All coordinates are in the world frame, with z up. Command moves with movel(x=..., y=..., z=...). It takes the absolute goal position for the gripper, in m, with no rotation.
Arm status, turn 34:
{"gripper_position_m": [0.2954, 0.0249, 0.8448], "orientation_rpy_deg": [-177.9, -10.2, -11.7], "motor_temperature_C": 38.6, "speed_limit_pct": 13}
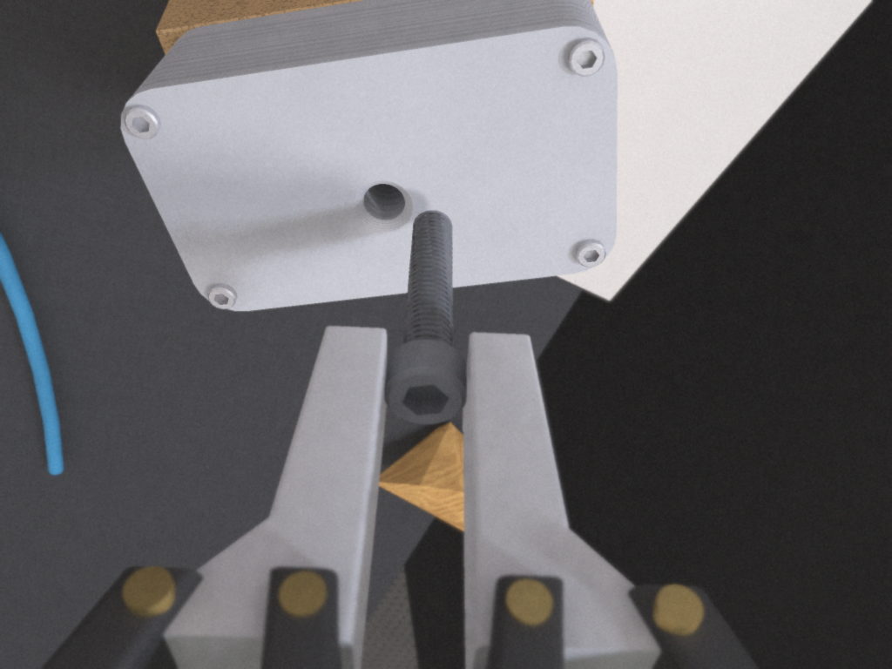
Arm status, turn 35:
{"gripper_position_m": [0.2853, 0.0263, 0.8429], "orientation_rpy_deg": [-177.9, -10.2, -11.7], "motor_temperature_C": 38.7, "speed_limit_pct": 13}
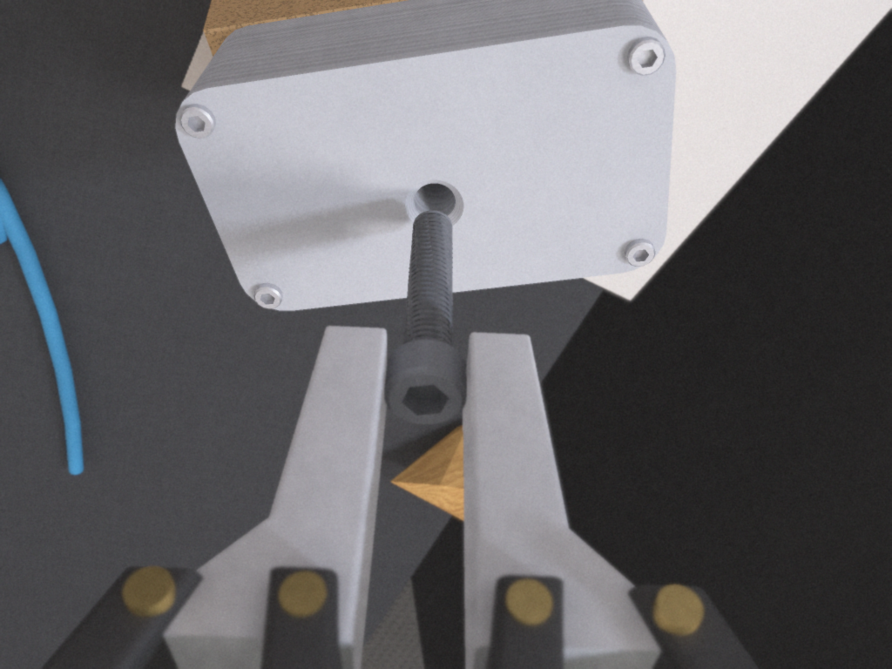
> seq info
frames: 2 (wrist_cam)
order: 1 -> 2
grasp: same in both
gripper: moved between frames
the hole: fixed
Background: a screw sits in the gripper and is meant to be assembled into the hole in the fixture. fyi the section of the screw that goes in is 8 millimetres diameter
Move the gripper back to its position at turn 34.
movel(x=0.2954, y=0.0249, z=0.8448)
